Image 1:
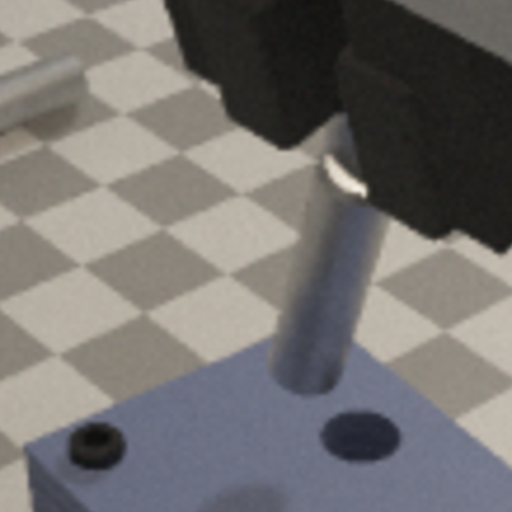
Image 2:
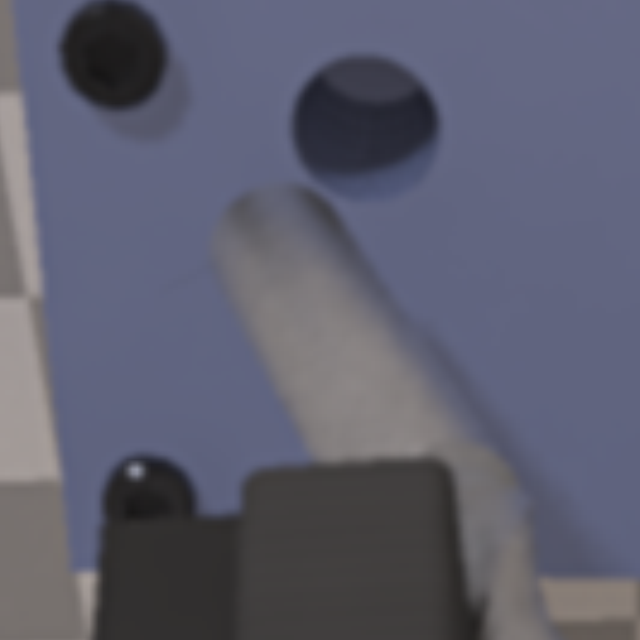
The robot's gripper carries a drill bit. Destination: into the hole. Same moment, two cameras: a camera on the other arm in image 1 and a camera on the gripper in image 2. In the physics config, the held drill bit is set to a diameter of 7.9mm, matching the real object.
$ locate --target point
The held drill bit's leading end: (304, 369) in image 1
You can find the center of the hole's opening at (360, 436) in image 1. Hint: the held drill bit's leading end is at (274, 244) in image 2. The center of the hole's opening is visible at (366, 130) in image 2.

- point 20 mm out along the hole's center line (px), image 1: (367, 278)
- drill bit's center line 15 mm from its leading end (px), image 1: (329, 278)
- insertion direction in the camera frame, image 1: [-0.03, 0.70, 0.71]
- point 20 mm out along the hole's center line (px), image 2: (352, 268)
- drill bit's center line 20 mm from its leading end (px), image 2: (377, 413)
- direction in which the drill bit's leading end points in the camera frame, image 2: [-0.34, -0.62, 0.71]
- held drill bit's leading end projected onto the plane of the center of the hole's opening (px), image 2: (282, 194)
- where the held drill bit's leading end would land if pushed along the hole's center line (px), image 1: (303, 426)
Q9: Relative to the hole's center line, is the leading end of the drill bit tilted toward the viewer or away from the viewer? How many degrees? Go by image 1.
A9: 16 deg away
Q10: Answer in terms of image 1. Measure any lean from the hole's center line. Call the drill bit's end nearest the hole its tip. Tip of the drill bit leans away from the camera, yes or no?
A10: Yes
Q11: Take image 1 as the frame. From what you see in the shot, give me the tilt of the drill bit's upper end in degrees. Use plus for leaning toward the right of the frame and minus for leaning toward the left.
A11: 9°
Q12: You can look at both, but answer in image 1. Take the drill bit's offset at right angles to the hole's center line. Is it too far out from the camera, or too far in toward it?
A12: Too far out from the camera, 1 mm.
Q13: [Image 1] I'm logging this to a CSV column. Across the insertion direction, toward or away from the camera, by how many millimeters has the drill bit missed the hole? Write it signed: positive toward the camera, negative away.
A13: -1
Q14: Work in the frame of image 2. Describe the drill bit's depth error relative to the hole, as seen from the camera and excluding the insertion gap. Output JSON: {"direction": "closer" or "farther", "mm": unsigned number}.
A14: {"direction": "farther", "mm": 5}
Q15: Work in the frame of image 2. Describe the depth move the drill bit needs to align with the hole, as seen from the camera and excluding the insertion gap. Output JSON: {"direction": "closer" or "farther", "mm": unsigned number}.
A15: {"direction": "closer", "mm": 5}
